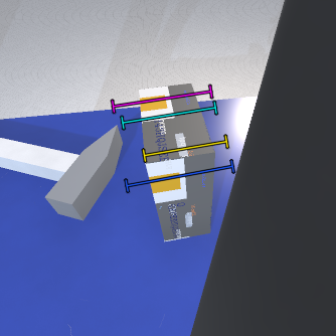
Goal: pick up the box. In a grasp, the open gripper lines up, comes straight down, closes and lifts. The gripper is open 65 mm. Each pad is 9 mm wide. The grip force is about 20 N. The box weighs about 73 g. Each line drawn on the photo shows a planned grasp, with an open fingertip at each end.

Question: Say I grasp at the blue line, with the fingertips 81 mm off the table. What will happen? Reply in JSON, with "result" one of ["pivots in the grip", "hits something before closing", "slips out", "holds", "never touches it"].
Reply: {"result": "holds"}
